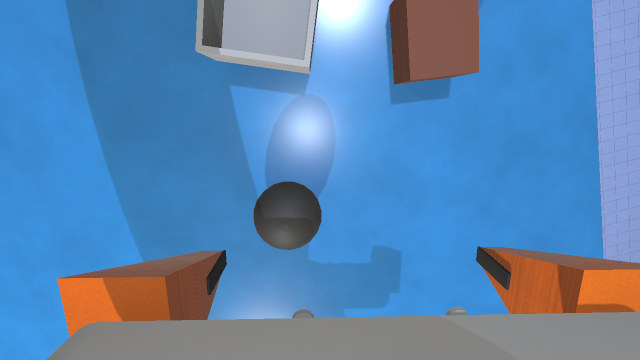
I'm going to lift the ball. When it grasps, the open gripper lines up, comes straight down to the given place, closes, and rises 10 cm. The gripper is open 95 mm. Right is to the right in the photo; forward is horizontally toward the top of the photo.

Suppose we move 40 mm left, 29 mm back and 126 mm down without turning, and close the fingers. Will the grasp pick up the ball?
Yes.

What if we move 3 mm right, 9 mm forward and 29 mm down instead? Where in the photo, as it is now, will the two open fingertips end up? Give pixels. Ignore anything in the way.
(247, 209) and (452, 207)

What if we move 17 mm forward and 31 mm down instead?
(241, 192) and (446, 190)

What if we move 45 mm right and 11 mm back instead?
(345, 283) and (586, 279)

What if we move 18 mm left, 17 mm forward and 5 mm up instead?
(168, 220) and (440, 217)

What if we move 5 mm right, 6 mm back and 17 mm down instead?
(248, 250) and (465, 247)

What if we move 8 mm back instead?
(227, 276) and (474, 272)

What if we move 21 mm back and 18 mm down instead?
(240, 282) and (451, 278)

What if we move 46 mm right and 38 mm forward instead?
(350, 157) and (615, 155)
